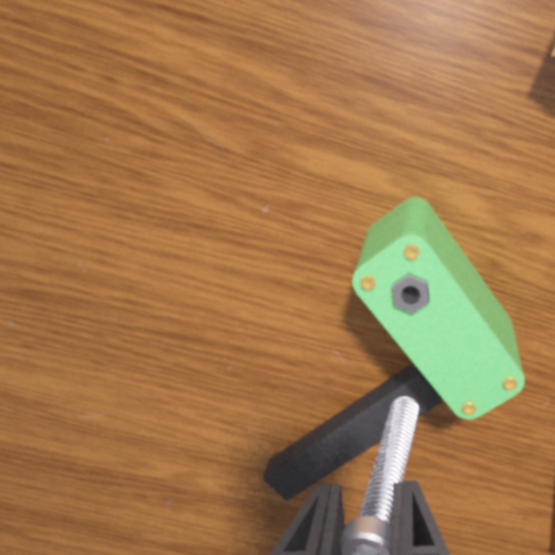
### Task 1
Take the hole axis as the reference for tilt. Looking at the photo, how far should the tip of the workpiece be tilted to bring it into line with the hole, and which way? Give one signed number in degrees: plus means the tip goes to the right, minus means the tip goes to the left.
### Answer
-6°
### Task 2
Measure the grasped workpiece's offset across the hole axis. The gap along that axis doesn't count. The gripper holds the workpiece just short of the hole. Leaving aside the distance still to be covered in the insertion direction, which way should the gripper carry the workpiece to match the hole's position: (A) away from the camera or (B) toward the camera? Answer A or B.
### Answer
A
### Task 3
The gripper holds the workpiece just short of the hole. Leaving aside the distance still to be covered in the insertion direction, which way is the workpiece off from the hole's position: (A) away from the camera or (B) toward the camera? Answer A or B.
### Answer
B
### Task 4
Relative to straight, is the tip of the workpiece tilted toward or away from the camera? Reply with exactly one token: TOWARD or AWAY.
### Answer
TOWARD
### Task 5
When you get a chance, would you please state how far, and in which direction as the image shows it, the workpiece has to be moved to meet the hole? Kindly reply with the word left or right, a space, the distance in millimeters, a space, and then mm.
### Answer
left 1.2 mm
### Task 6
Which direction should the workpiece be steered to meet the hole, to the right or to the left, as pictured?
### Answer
It should be steered to the left.
